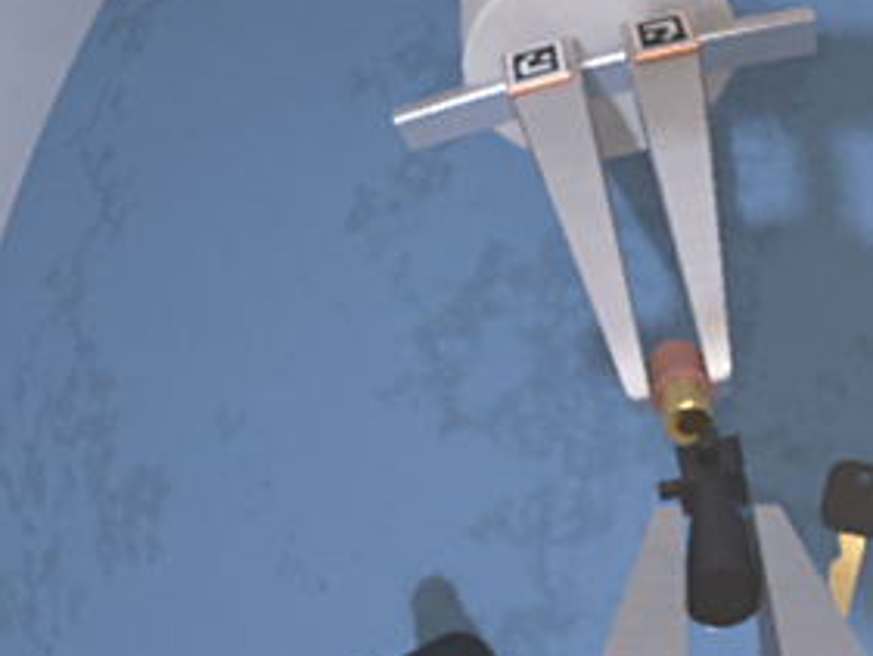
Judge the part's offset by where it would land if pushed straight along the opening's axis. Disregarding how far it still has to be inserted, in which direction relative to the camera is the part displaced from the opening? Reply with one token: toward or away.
away
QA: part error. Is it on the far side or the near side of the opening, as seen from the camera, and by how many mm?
Far side, 2.4 mm
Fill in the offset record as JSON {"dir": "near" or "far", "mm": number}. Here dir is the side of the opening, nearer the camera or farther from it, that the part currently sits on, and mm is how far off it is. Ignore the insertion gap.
{"dir": "far", "mm": 2.4}
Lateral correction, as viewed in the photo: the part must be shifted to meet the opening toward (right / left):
Left
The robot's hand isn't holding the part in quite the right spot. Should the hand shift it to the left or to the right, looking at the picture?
It should shift it to the left.
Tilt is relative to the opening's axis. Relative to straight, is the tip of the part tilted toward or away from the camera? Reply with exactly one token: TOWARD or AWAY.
AWAY
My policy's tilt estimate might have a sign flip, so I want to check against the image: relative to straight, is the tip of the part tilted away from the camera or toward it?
The tip is tilted away from the camera.
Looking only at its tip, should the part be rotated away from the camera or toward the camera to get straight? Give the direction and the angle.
Toward the camera, 7°
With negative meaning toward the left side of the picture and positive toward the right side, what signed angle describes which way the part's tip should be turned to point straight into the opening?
-4°
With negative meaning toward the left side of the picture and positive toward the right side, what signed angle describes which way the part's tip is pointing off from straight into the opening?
+4°
